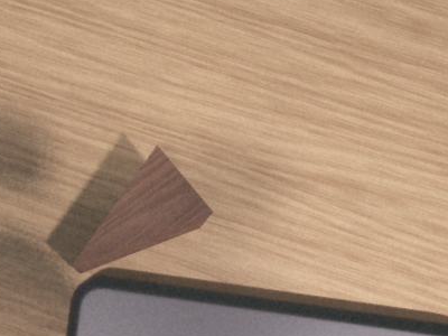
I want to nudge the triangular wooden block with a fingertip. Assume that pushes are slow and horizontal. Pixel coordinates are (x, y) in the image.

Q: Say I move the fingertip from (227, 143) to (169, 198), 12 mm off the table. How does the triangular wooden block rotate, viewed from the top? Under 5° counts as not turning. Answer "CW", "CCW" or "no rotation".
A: no rotation
